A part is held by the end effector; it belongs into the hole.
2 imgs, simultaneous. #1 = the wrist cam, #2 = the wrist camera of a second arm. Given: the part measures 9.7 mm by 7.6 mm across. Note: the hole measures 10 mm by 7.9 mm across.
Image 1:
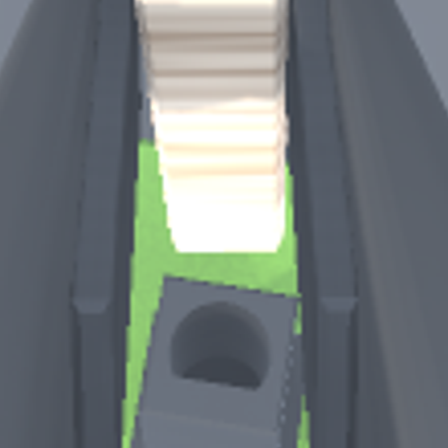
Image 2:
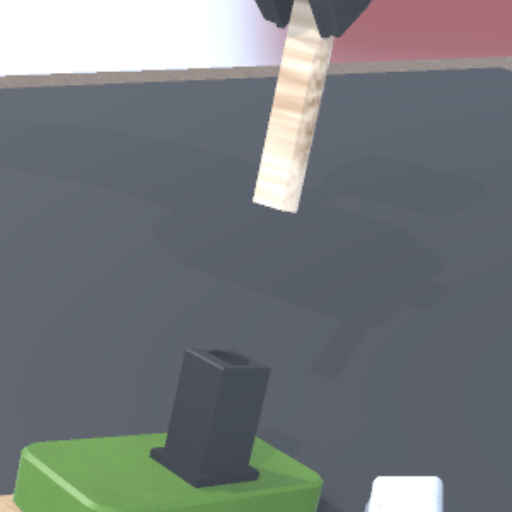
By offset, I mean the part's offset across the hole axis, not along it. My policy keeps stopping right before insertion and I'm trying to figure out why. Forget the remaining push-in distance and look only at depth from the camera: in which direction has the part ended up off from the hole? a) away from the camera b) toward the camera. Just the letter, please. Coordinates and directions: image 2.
a
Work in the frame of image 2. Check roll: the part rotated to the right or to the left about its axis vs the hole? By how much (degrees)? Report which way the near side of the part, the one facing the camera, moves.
9.8° right
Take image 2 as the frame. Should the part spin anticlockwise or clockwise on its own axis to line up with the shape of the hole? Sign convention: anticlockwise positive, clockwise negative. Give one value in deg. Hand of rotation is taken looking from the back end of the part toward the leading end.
-9.8
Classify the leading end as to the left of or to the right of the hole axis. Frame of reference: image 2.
Right
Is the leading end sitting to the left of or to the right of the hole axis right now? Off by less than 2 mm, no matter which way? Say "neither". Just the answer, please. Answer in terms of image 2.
Right
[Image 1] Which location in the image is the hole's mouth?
(220, 353)
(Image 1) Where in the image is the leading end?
(227, 218)
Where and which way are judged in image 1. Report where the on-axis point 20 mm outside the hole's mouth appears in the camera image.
(220, 302)
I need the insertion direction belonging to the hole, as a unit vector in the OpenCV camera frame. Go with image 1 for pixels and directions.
[-0.01, 0.48, 0.88]
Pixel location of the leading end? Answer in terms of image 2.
(274, 206)
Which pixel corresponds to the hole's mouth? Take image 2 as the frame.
(228, 358)
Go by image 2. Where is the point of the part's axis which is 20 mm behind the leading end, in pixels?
(294, 114)
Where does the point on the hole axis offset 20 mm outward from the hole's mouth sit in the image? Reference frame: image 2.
(248, 271)
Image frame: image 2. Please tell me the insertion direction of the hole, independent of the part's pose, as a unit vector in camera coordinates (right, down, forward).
[-0.26, 0.94, 0.22]
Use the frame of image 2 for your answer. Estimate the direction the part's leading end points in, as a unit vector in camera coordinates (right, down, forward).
[-0.24, 0.95, 0.21]
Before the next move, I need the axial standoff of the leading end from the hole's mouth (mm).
34.7
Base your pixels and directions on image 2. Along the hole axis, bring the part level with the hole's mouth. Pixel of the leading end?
(240, 358)
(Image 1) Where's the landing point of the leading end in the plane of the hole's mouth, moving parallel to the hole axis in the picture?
(226, 318)
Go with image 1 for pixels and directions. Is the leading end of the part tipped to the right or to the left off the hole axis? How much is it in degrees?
1.4° right
